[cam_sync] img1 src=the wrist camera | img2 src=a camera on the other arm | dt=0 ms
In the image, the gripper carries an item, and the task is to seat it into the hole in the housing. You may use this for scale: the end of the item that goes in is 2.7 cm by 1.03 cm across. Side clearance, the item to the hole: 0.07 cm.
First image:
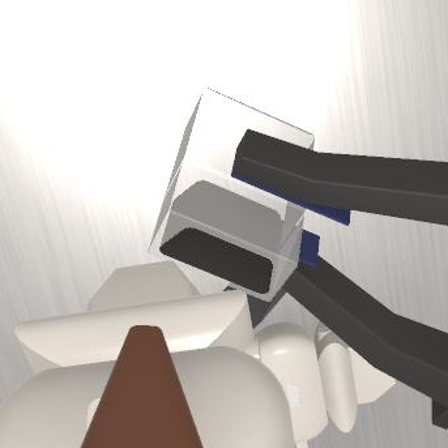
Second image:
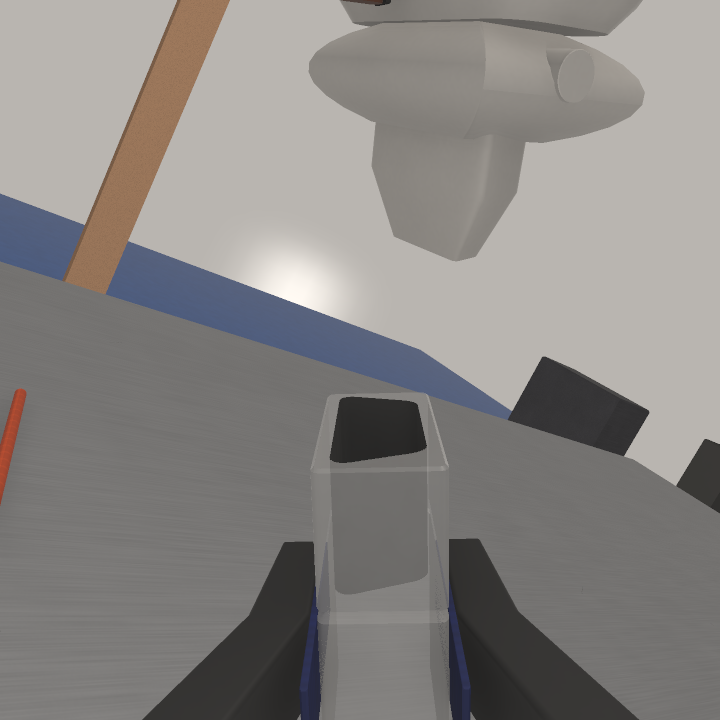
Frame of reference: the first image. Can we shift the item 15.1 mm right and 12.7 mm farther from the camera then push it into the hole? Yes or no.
No. Swing the item's tail end 11° left and 5° farther from the camera, pivoting on its tip. Roll it 32° clockwise, as seen from its tail end. Then make that move, and push it straight in.

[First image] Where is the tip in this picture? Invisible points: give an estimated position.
(146, 275)

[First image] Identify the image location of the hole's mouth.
(221, 259)

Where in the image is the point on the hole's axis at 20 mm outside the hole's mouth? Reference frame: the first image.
(207, 322)

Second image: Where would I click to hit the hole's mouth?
(378, 424)

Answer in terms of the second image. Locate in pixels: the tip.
(437, 247)

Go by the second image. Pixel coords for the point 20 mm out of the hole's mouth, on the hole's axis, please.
(374, 275)

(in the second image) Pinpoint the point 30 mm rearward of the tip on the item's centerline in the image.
(466, 29)

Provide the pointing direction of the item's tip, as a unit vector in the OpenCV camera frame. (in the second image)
[-0.09, 0.92, 0.37]

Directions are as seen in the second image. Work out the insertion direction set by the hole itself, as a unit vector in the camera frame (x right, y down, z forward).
[0.03, 0.98, 0.22]

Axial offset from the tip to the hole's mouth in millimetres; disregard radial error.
22.3 mm

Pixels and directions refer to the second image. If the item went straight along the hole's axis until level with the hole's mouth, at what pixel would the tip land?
(437, 389)

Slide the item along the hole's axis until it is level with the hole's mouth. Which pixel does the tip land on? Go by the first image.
(167, 203)
